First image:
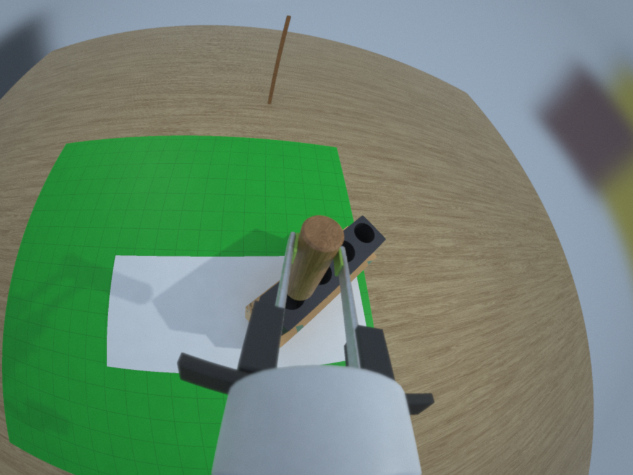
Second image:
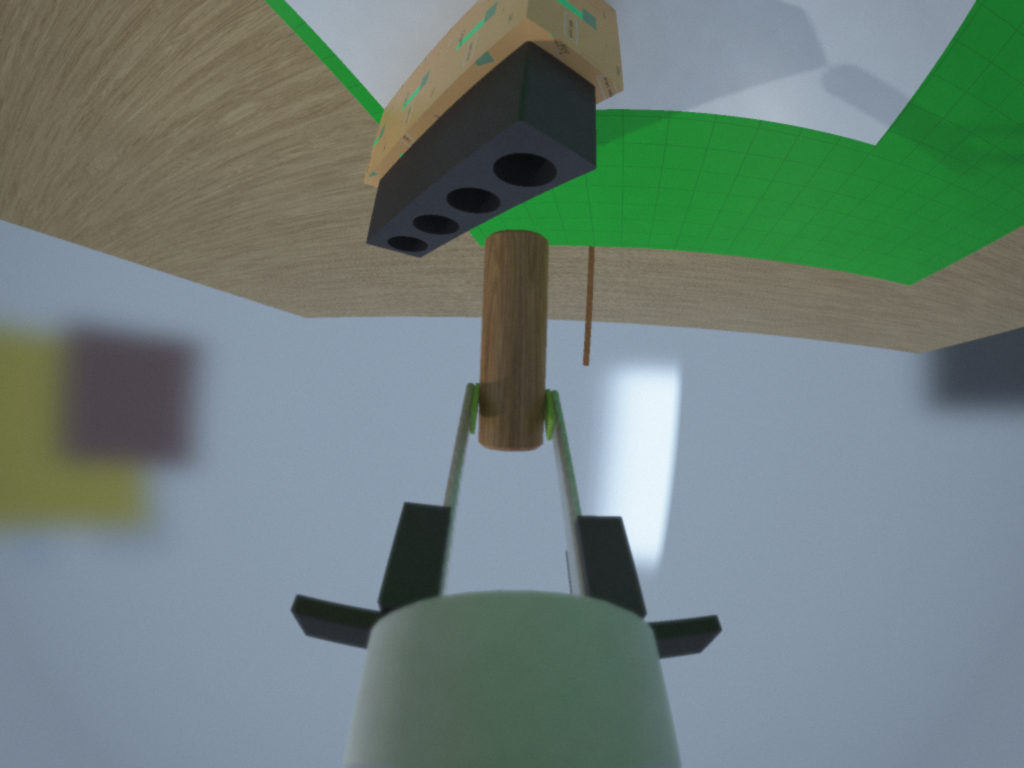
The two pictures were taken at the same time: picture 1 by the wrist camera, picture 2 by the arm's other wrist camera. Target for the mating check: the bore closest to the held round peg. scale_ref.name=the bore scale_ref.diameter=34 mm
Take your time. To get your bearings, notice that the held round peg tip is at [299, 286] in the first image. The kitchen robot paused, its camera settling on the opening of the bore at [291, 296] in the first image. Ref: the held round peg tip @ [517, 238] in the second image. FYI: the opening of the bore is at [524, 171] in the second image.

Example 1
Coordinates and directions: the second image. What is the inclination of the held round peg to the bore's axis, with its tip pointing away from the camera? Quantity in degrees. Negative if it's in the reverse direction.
-5
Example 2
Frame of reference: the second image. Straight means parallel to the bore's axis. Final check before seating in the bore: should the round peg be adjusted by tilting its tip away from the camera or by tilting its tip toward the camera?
It should be adjusted by tilting its tip 5° away from the camera.
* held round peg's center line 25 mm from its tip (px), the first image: [303, 276]
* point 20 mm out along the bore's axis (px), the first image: [294, 291]
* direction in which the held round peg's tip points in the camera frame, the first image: [-0.23, 0.55, 0.80]
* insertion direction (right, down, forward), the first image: [-0.27, 0.46, 0.84]
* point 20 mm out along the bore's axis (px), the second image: [521, 202]
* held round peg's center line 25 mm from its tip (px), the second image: [515, 287]
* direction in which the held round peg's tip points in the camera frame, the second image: [0.03, -1.00, -0.03]
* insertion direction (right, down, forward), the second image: [0.08, -0.99, 0.06]
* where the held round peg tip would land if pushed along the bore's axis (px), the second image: [523, 170]
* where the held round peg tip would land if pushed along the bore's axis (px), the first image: [291, 296]
